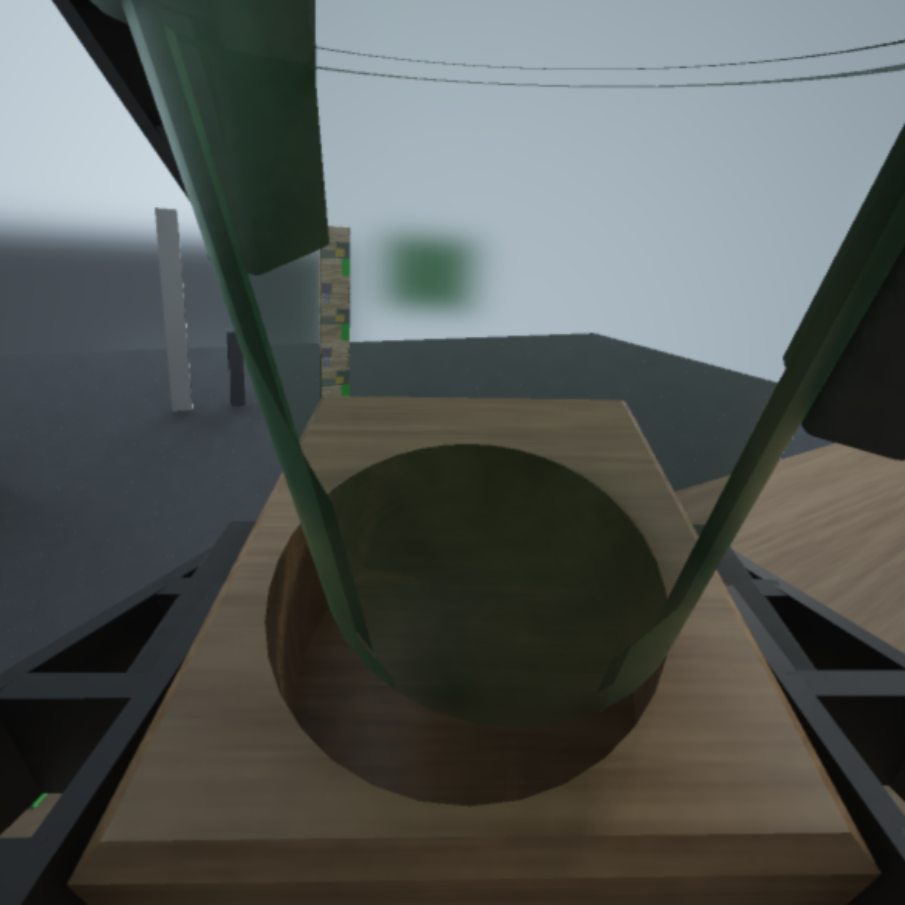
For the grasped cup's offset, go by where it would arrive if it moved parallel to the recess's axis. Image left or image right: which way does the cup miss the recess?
Image right

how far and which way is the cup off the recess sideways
4 mm right

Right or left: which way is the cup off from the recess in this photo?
It's off to the right.

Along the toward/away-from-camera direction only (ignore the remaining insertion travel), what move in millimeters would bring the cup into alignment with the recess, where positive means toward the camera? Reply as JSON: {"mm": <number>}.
{"mm": 2}
